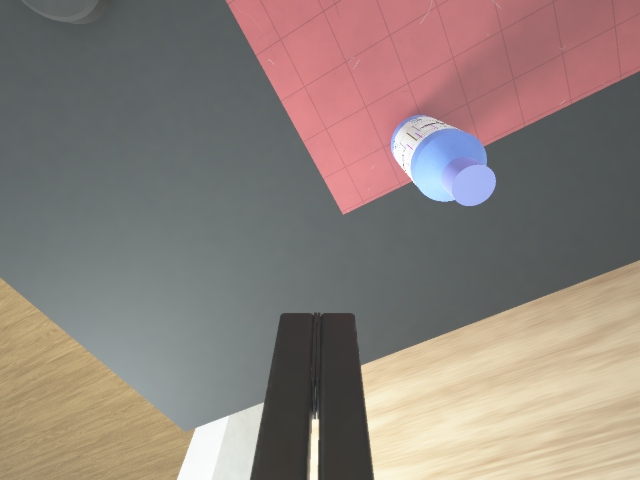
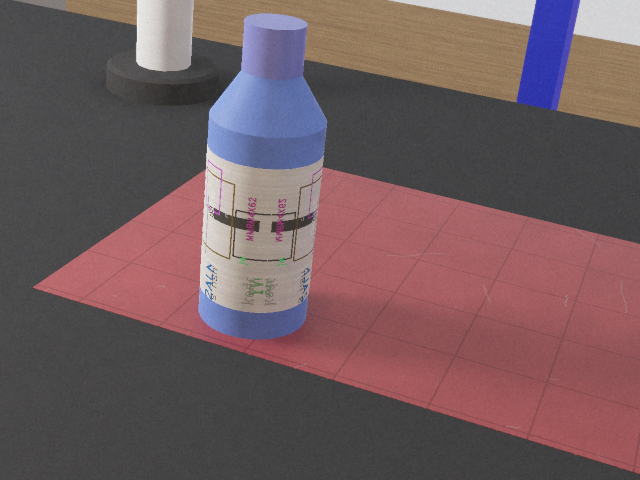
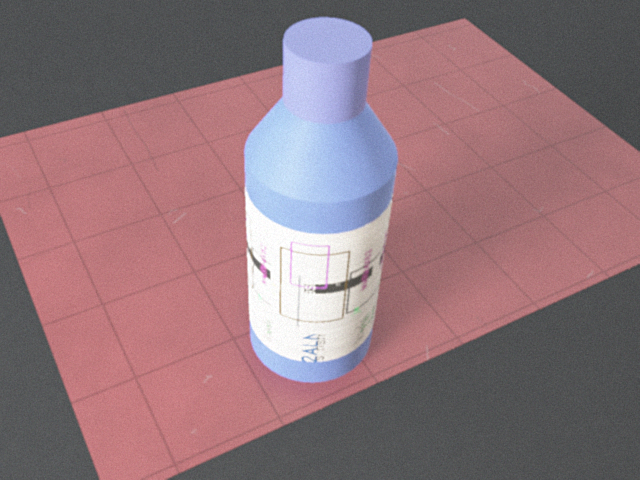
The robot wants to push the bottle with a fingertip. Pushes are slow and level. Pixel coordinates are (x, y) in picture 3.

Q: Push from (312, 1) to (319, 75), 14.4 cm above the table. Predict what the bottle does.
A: It starts to tip over.

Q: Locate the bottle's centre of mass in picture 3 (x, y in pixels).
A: (316, 234)
